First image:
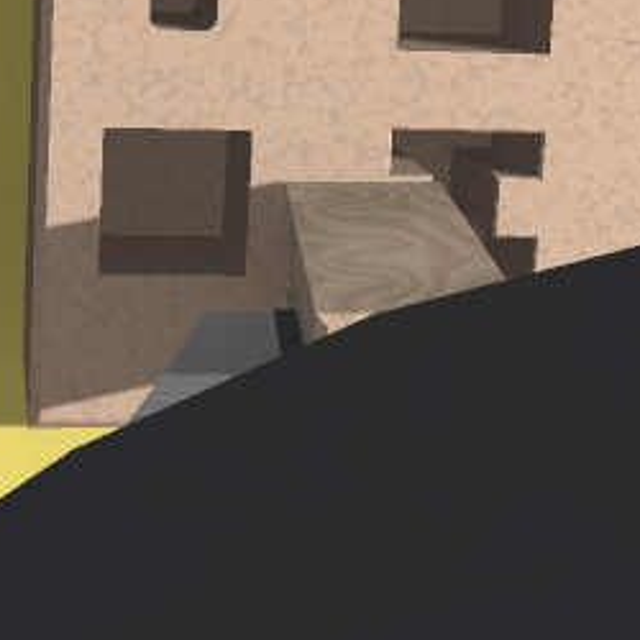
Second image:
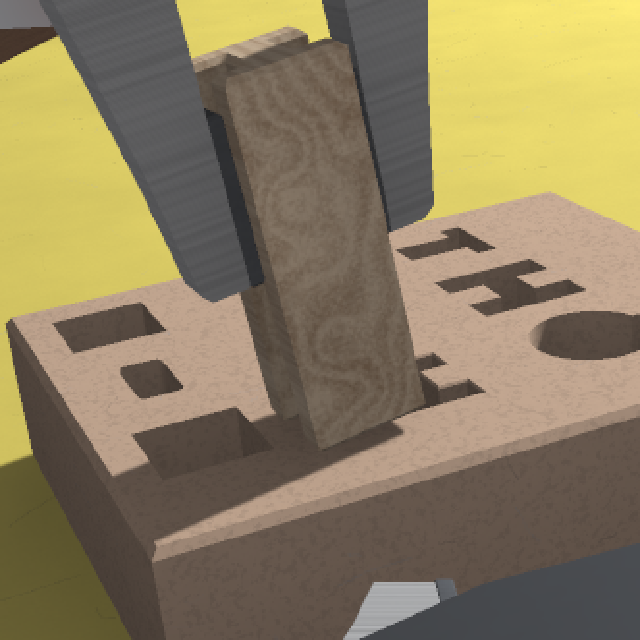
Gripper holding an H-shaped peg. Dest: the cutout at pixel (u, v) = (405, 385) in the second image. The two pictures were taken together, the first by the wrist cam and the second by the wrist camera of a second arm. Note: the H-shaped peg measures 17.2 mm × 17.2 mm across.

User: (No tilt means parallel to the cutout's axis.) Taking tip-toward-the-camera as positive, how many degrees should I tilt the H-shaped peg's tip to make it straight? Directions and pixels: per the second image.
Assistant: 3 degrees

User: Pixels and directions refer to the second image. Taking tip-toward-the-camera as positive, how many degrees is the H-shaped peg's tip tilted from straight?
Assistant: -3 degrees

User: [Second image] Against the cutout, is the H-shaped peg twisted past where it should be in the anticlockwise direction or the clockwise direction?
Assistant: anticlockwise

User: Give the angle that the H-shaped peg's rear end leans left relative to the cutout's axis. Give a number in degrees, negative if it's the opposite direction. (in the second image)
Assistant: 7

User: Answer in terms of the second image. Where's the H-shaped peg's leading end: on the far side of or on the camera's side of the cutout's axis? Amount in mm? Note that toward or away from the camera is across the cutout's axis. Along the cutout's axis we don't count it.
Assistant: Camera's side, 9.5 mm

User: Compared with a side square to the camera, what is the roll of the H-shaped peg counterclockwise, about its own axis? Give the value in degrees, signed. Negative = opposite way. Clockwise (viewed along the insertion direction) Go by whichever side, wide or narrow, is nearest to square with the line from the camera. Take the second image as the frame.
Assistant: 20

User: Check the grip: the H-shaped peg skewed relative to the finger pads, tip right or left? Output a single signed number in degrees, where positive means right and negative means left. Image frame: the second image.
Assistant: 0

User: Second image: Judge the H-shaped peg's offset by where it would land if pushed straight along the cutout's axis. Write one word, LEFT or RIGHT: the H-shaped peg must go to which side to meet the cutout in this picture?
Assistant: RIGHT

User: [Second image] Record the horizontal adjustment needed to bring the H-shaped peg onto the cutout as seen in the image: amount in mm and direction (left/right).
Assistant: 8.9 mm right

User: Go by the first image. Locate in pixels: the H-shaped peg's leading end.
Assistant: x=360, y=255

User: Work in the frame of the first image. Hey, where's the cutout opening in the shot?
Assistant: x=463, y=207

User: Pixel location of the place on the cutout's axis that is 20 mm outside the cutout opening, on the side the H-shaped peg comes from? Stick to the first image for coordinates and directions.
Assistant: x=518, y=250

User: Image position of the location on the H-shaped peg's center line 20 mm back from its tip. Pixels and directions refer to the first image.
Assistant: x=378, y=303

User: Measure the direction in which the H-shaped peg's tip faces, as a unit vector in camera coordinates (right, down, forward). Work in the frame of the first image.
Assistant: [0.00, -0.14, 0.99]

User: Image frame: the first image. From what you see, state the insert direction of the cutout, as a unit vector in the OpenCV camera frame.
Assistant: [-0.13, -0.15, 0.98]

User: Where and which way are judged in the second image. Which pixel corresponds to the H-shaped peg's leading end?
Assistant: x=347, y=410

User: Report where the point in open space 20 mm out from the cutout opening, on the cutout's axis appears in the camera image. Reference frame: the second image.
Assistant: x=394, y=261

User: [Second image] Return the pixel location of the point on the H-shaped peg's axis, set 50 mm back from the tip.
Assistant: x=266, y=81

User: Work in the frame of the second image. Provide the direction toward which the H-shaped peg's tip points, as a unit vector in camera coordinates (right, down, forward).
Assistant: [0.22, 0.87, 0.45]

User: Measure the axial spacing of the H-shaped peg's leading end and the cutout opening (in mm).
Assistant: 1.2 mm

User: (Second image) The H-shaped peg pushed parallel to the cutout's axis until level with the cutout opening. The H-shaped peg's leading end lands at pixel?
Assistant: x=348, y=418

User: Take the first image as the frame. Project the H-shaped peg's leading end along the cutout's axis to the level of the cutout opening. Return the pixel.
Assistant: x=358, y=252

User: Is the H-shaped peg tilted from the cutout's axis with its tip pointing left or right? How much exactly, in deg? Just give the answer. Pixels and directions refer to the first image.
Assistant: Right, 7°

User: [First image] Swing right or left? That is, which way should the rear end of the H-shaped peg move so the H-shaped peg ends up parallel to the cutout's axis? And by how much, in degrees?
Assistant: Right, 7°
